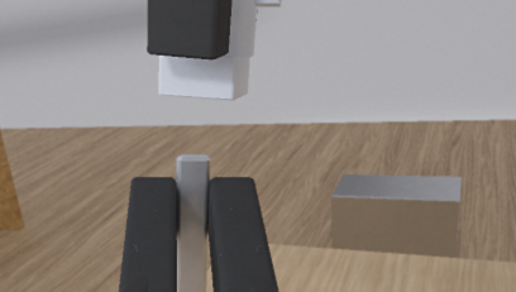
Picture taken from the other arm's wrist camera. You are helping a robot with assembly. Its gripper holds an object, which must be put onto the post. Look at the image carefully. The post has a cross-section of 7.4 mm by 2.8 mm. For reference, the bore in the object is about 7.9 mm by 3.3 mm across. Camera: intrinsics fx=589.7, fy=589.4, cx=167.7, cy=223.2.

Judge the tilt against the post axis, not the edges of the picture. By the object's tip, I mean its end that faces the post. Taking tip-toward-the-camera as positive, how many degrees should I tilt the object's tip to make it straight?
-4 degrees

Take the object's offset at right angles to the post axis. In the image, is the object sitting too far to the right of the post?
Yes

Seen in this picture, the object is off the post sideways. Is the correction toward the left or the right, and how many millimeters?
Toward the left, 2 mm

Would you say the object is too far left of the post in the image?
No

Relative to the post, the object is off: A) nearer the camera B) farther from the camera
B

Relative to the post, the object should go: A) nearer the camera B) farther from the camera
A

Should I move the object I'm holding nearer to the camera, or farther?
I should move it nearer.
